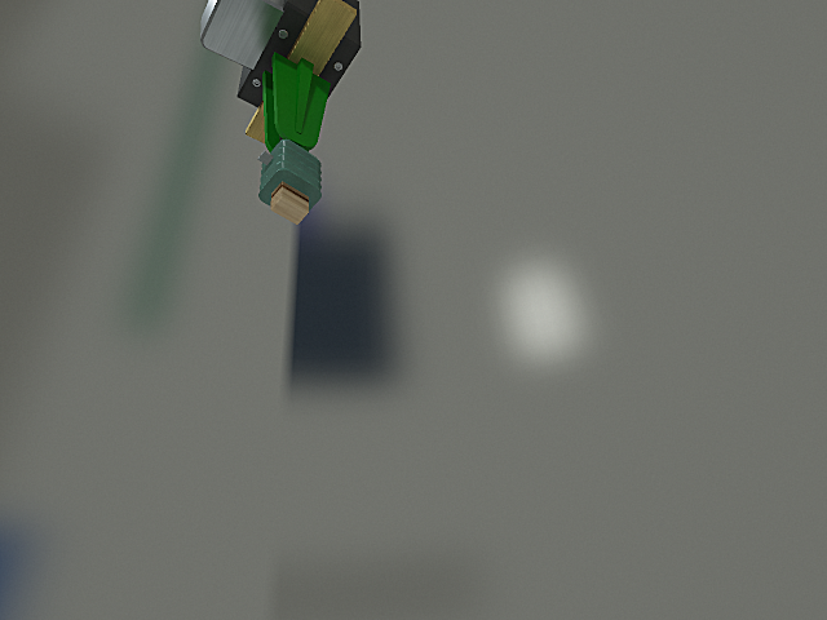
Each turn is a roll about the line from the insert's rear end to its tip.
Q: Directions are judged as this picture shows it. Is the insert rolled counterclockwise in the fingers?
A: No
